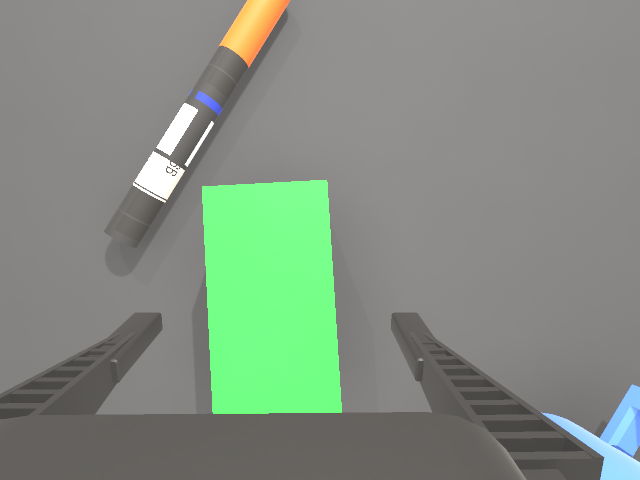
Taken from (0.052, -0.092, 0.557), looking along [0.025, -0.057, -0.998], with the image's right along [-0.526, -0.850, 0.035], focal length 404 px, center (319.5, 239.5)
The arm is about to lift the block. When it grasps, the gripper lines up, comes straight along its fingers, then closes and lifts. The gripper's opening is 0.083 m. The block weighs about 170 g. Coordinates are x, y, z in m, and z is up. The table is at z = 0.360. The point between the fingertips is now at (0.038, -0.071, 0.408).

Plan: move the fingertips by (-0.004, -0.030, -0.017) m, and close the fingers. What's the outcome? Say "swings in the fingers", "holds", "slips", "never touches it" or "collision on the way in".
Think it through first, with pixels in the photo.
Open fingertips: (246, 285) and (448, 286)
Their height above the table: 0.031 m
Way in: a finger hits the block at (213, 309).
Answer: collision on the way in
